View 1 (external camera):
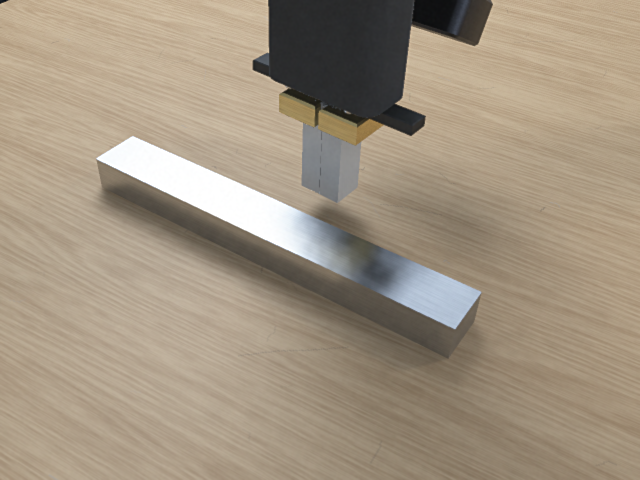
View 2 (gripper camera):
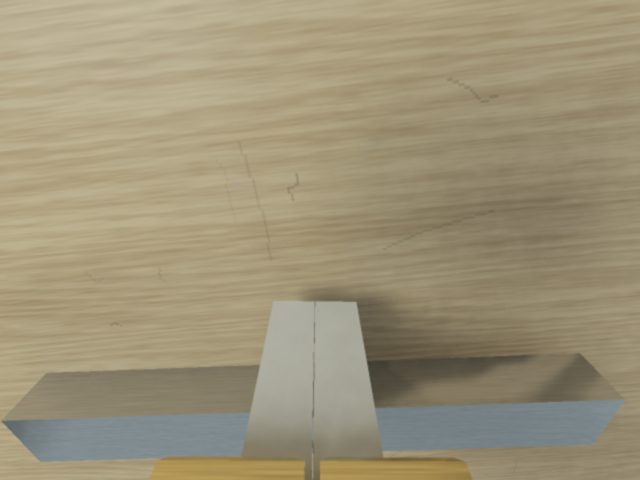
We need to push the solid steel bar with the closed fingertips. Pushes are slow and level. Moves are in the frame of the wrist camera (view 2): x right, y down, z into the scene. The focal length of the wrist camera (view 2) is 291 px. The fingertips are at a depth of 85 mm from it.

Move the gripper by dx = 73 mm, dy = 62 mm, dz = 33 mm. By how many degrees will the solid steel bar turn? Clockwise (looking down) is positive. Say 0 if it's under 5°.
22
